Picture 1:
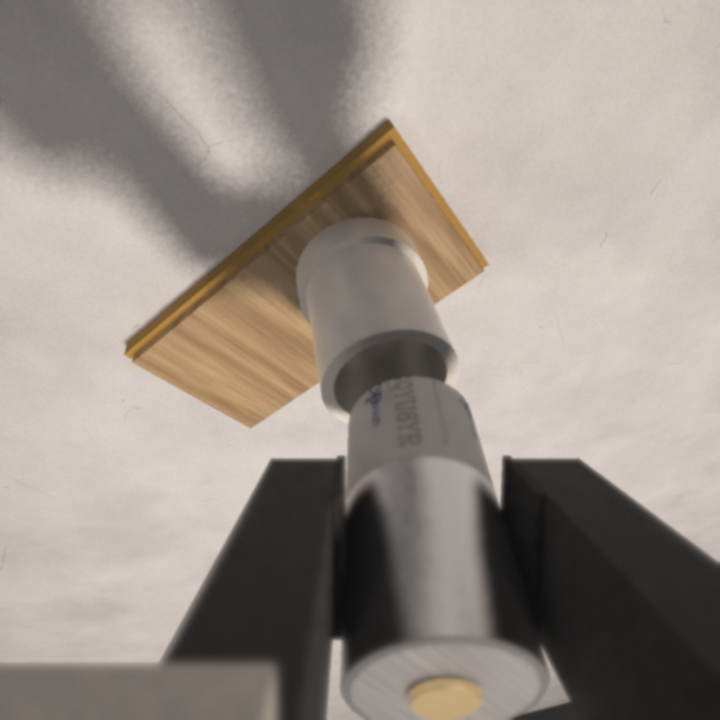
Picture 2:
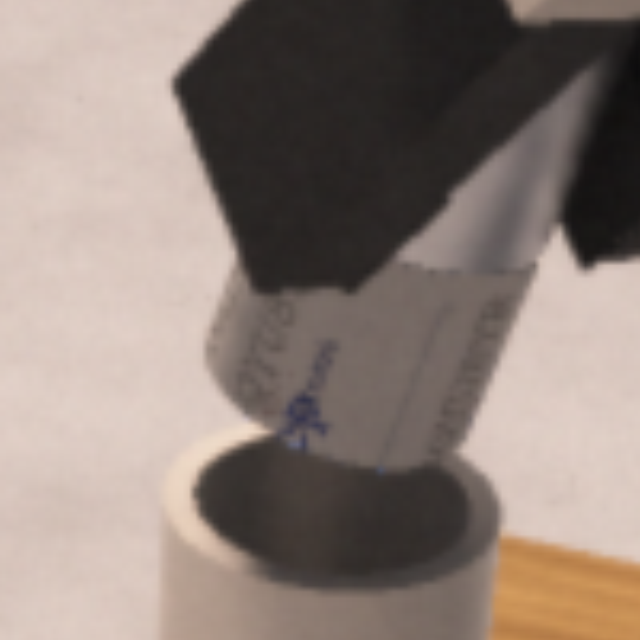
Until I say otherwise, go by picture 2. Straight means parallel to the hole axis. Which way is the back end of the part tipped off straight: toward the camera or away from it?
The back end is tipped toward the camera.
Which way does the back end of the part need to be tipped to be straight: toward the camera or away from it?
The back end needs to be tipped away from the camera.
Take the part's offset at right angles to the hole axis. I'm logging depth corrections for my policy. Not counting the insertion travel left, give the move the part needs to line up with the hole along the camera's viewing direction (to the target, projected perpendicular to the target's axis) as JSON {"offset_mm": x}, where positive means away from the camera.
{"offset_mm": 1.3}
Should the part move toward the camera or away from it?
away
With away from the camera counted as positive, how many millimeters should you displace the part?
1.3 mm
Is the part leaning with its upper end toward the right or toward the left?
Its upper end is leaning toward the right.
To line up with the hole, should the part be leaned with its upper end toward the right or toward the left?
Its upper end should be leaned toward the left.
